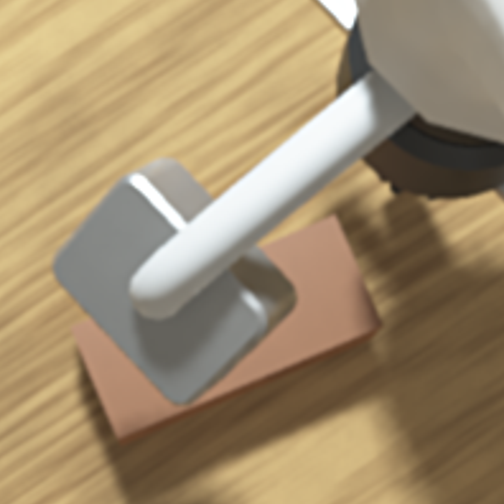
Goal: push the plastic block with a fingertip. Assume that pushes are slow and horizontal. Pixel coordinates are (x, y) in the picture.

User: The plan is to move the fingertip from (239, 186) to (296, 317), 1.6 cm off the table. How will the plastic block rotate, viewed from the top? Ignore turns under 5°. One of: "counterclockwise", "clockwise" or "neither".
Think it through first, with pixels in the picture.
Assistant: In the picture, it goes mostly down.
The center of mass is at (225, 333).
The push's line passes right of the center of mass.
Pushing down, right of the center of mass, turns it clockwise.
Answer: clockwise
